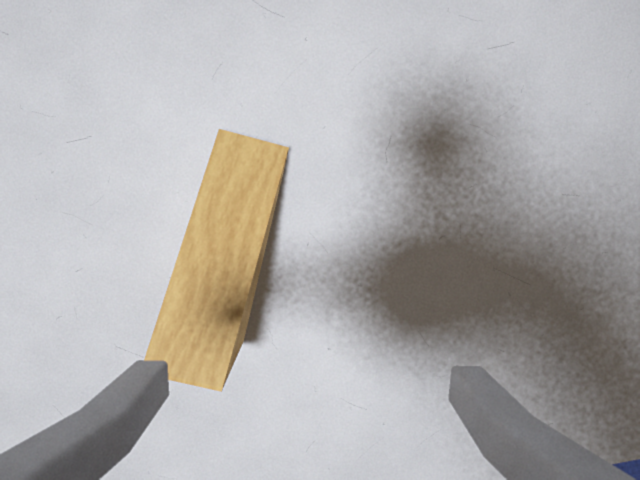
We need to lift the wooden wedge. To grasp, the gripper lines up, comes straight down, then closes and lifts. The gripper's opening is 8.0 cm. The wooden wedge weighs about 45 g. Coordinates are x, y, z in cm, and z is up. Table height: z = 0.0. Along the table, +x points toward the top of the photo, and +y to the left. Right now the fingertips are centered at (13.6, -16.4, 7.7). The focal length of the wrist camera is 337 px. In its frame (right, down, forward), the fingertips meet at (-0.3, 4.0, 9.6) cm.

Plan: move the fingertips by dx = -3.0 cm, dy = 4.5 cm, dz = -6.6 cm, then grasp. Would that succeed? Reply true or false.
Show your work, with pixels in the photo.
Open fingertips: (137, 357) and (301, 360)
Their height above the table: 1.1 cm
Way in: clear.
The fingers overlap it by 3.0 cm from their tips.
They meet a corner or a slope.
That's too steep for friction to hold.
Answer: false

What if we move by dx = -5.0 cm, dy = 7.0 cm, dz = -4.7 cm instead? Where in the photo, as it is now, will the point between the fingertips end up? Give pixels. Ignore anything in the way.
(155, 423)

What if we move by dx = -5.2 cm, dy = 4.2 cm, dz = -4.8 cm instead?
(218, 425)

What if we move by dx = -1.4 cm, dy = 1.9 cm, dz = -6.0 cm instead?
(271, 333)

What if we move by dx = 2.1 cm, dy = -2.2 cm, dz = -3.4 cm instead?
(368, 277)

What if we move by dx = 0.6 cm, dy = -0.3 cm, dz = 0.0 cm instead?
(321, 363)

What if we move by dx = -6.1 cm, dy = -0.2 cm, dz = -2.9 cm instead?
(317, 477)

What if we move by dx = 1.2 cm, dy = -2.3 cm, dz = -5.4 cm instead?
(365, 283)
